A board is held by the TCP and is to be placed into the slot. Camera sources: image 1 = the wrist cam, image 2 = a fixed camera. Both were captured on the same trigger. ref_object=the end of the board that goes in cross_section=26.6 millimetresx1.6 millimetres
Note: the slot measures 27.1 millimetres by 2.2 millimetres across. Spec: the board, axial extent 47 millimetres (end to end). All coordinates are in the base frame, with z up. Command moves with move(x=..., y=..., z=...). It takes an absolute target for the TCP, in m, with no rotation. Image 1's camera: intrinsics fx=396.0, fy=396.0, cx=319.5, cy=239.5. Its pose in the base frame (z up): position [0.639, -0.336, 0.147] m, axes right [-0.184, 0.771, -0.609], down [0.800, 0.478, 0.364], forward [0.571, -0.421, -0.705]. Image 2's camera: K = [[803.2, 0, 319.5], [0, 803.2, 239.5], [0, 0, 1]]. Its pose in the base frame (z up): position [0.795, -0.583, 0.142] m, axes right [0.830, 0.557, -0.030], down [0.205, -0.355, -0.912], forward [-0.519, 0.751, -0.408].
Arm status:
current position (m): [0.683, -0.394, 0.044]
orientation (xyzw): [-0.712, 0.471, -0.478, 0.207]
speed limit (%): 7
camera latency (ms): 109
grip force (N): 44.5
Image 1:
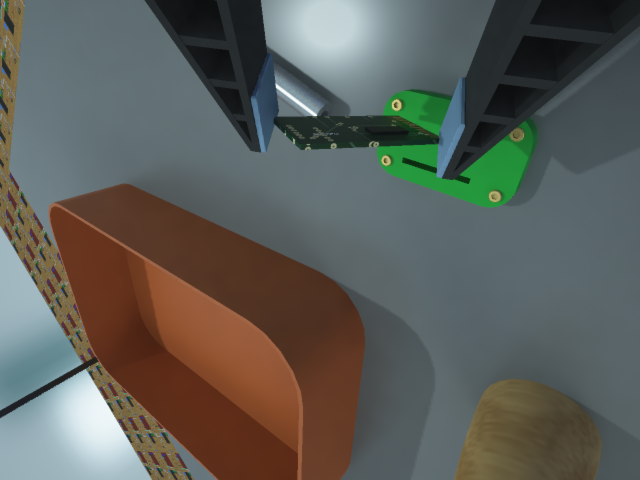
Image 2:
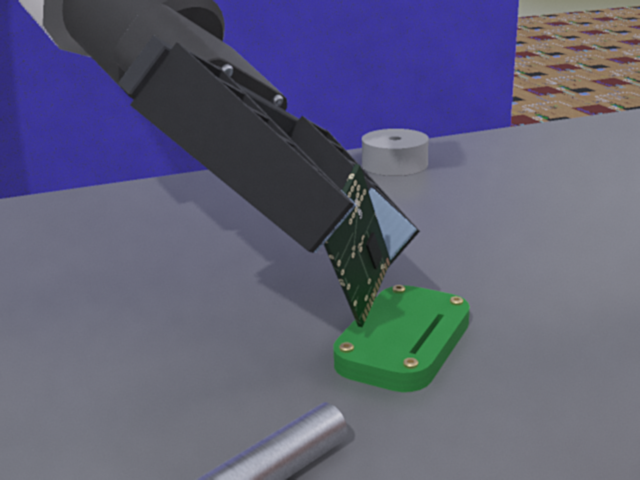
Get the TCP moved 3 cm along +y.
move(x=0.683, y=-0.364, z=0.044)
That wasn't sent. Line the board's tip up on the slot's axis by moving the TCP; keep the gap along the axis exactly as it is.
move(x=0.699, y=-0.388, z=0.044)
